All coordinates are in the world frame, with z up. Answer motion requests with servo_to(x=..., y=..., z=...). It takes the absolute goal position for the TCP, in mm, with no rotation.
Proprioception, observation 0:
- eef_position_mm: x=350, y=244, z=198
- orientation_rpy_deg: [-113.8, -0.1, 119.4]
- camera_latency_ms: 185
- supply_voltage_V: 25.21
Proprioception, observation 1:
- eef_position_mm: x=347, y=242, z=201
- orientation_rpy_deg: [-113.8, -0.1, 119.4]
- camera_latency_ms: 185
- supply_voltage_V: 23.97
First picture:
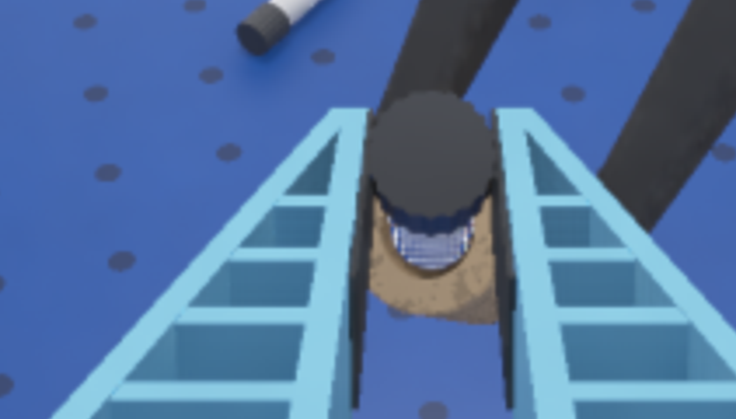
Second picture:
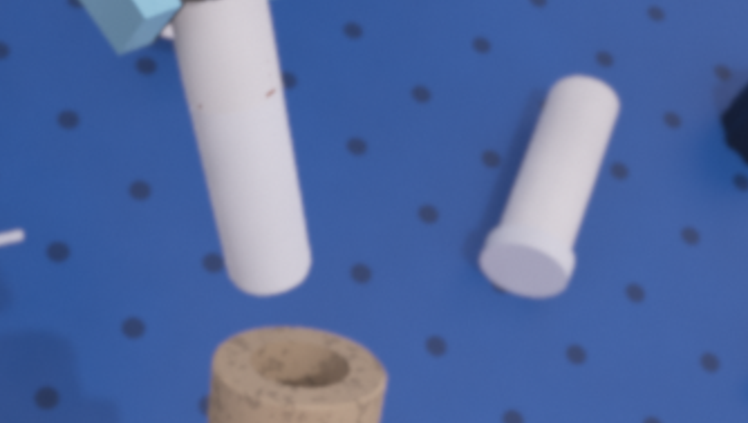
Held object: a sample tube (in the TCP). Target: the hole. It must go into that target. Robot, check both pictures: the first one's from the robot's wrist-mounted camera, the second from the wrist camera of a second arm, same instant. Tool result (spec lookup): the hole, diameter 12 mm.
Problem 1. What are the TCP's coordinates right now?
x=347, y=242, z=201
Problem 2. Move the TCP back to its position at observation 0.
servo_to(x=350, y=244, z=198)
